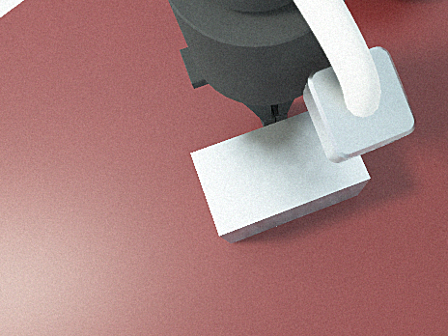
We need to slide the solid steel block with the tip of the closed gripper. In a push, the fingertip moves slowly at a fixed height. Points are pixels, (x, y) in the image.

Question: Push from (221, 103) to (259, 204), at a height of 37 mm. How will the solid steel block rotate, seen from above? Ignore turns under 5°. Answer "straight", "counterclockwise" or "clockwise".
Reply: counterclockwise
